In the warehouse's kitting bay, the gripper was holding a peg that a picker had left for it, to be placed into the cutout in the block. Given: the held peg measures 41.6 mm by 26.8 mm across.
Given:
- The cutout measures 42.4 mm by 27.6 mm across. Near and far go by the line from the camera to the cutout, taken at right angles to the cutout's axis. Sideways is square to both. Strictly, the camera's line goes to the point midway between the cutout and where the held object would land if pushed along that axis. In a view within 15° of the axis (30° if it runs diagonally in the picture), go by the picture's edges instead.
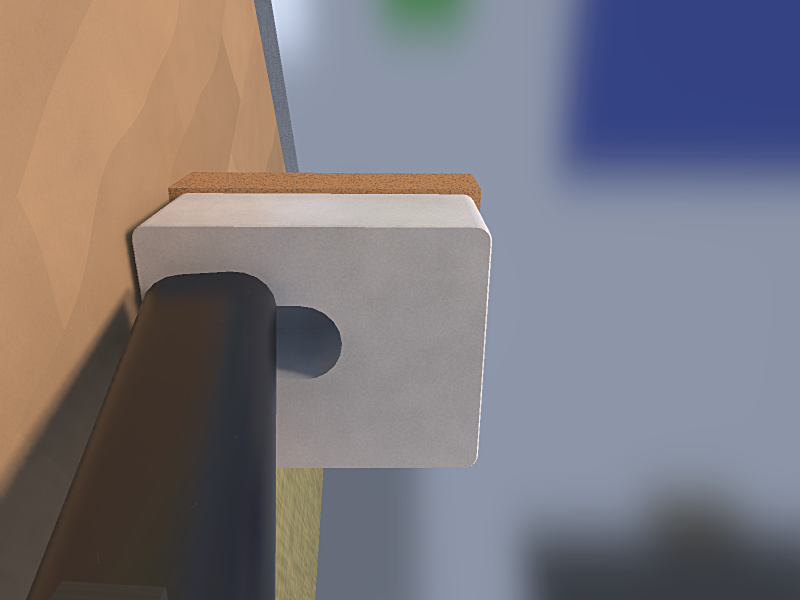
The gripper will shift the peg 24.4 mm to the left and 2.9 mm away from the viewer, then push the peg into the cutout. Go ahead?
No. That move goes the wrong way. Tilt the peg's back end 10.9 deg to the left, pivoting on its tip. Shift the peg 24.4 mm to the right and 2.9 mm away from the viewer. Then push it straight in.

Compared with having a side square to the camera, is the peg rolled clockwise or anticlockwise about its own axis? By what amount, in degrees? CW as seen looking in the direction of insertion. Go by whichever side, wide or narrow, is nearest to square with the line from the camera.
16.0 deg anticlockwise
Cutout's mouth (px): [278, 343]
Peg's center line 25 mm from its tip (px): [202, 353]
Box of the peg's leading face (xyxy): [141, 271, 276, 347]
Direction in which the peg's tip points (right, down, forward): [-0.17, -0.48, 0.86]
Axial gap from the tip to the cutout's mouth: 4.9 mm
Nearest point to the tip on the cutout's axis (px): [276, 350]
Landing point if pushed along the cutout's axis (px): [214, 304]
